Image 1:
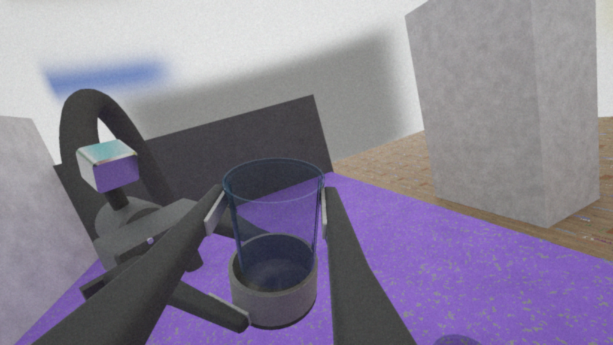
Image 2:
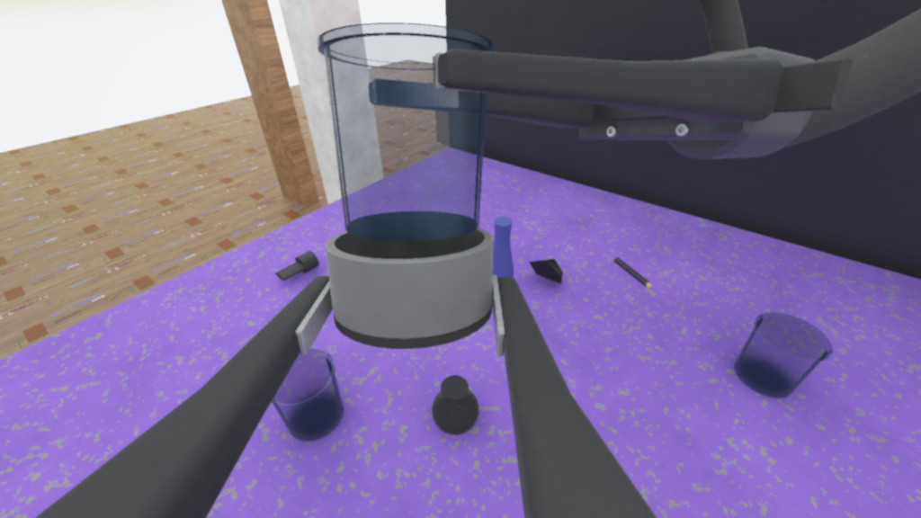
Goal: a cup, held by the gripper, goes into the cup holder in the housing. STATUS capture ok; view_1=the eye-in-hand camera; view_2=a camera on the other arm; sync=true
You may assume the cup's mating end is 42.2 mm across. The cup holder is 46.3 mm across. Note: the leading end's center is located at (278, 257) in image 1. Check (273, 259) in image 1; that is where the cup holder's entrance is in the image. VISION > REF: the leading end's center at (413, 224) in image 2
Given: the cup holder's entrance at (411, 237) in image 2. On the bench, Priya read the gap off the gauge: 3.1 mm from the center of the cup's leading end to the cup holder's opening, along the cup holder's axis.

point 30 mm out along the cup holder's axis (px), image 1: (271, 215)
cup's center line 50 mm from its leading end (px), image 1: (274, 178)
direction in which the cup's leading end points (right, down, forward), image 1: [-0.01, 0.91, 0.42]
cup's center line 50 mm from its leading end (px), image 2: (408, 51)
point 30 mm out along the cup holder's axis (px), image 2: (406, 137)
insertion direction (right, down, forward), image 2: [0.01, 0.95, 0.30]
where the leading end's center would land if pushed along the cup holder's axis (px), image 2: (413, 234)
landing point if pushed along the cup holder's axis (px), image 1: (278, 262)
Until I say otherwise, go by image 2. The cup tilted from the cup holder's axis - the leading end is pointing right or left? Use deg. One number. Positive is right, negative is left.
-1
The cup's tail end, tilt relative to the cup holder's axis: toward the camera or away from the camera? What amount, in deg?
away, 1°
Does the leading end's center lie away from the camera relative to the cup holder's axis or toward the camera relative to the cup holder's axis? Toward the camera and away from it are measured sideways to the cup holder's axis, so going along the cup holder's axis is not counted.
away
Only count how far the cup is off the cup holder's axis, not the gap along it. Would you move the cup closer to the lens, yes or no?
Yes
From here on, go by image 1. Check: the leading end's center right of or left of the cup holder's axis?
right
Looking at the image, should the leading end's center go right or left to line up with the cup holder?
left
